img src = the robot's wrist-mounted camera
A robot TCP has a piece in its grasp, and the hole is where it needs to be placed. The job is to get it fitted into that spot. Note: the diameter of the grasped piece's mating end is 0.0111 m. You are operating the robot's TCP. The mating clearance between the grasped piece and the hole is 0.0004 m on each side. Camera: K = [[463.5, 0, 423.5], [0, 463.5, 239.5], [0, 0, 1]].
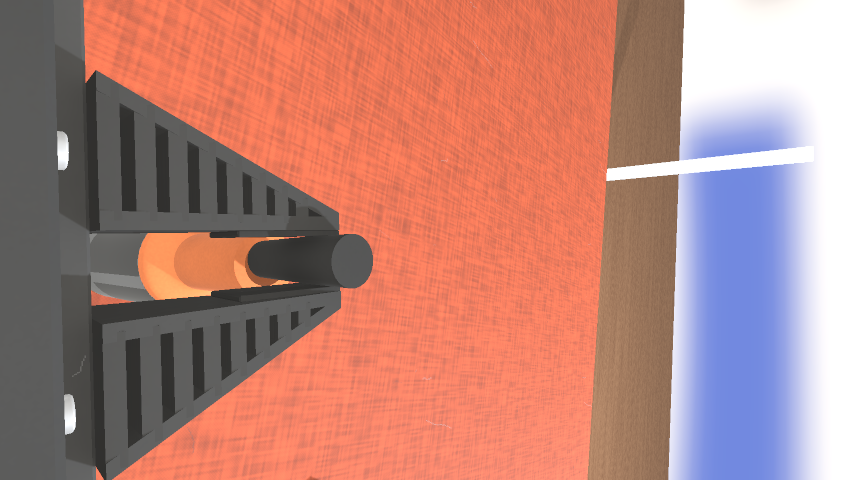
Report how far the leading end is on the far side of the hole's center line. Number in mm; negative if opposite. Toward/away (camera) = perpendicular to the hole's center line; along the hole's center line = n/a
-0.5

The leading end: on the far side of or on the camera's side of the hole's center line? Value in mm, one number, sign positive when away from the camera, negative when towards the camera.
-0.5

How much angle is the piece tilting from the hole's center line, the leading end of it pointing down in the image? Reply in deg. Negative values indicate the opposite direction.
0
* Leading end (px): (264,259)
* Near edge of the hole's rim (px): (244,263)
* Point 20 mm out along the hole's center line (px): (312,265)
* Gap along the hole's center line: 0.2 mm
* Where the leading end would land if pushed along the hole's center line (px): (264,259)
